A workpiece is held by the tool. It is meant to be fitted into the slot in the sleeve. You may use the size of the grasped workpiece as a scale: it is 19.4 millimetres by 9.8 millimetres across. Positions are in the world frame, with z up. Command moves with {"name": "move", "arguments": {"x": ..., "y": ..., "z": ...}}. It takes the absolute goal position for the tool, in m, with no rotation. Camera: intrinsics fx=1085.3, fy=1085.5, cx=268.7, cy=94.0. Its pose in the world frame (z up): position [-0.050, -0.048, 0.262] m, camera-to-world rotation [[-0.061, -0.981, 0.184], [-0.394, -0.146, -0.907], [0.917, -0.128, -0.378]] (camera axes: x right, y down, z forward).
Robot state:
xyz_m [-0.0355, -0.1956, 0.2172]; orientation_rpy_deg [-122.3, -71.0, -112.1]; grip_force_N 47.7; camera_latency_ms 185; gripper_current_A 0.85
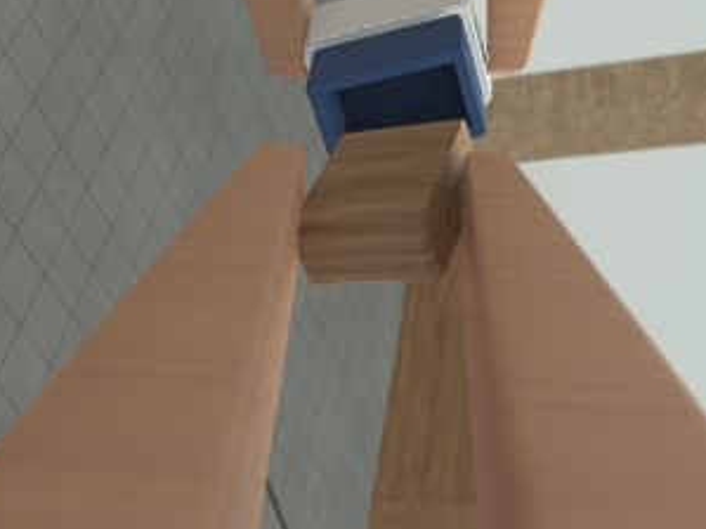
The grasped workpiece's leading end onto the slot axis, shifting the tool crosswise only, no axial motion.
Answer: {"name": "move", "arguments": {"x": -0.0337, "y": -0.1938, "z": 0.2152}}

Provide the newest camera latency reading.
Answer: 185 ms
